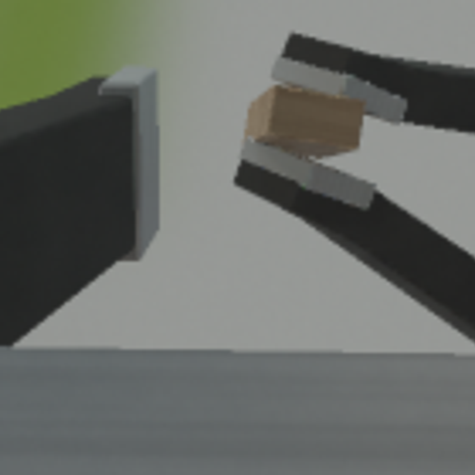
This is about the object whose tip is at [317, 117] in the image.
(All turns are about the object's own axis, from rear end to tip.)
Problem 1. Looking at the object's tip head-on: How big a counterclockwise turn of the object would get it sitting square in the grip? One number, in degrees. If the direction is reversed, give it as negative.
-11.2
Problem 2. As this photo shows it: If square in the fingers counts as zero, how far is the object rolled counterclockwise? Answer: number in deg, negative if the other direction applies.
+11.2
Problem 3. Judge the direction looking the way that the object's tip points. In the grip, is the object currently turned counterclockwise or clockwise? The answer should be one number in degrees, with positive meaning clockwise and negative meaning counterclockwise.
+11.2
